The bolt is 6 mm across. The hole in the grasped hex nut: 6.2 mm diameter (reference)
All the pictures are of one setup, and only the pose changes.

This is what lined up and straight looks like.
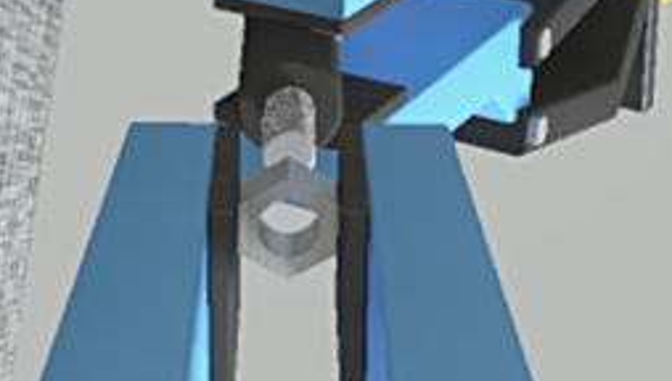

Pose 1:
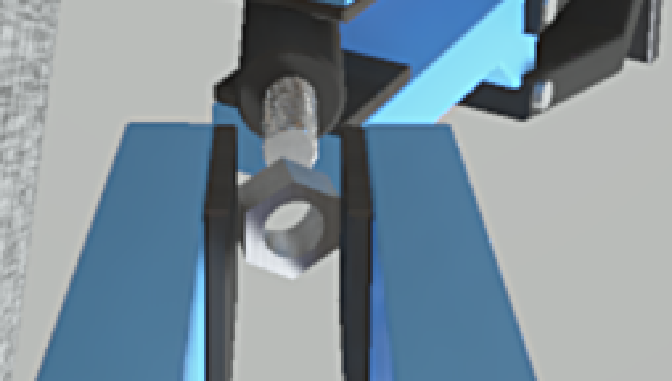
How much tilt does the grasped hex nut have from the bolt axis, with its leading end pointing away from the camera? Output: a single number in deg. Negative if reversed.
0
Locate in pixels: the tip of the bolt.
(290, 152)

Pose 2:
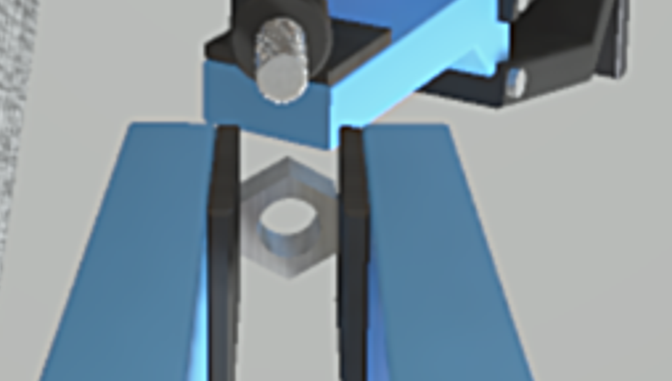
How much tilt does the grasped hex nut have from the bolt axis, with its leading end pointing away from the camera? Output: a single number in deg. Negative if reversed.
1
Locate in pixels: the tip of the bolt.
(281, 78)
